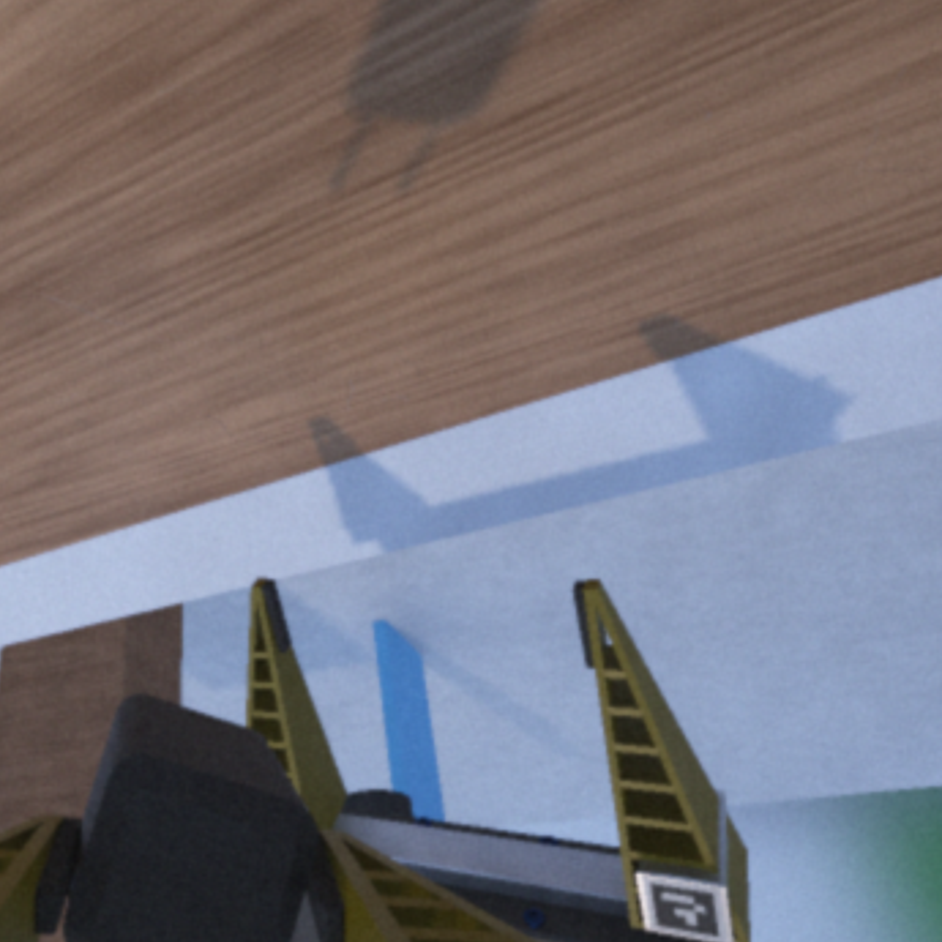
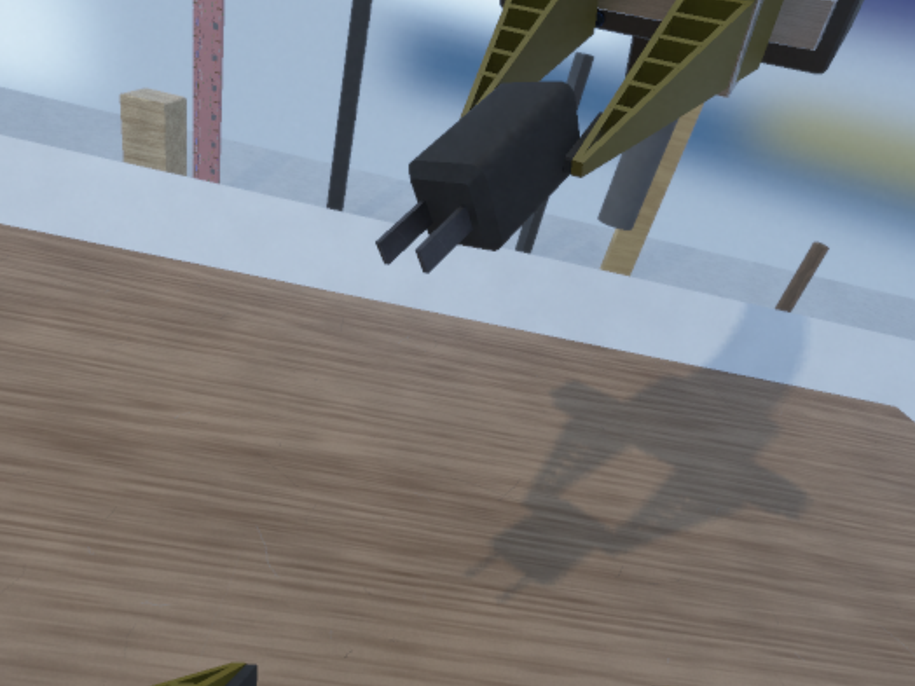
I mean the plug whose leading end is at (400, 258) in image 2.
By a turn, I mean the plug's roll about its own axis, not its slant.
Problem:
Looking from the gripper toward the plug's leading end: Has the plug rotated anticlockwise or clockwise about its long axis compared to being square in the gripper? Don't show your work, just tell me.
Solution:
clockwise
